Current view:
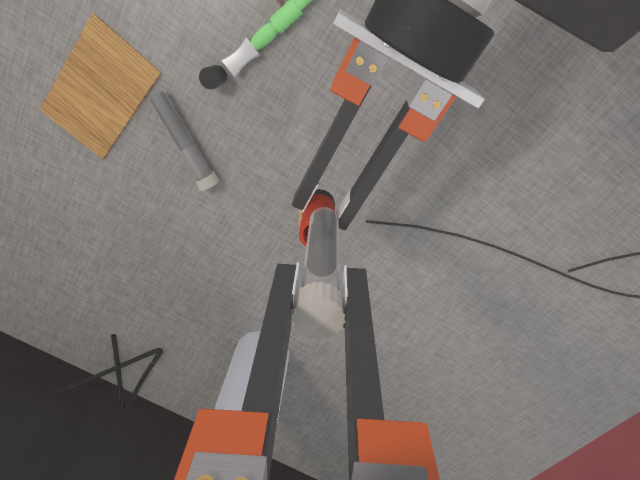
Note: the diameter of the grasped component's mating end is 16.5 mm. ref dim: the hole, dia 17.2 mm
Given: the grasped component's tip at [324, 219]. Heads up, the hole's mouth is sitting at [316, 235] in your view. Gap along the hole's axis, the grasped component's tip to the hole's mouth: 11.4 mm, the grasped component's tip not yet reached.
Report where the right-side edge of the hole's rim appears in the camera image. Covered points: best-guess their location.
[330, 236]
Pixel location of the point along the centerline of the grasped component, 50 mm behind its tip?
[321, 264]
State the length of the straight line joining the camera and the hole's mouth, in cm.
25.4 cm
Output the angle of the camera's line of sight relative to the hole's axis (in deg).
27°
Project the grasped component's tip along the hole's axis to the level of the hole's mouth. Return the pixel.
[324, 211]
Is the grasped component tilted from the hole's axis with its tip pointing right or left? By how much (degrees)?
0°
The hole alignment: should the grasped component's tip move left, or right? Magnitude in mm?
left, 3.9 mm
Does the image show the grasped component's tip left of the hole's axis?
no
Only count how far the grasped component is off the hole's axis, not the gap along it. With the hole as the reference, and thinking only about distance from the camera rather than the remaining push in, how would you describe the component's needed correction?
Further from the camera
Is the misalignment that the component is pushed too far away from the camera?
No
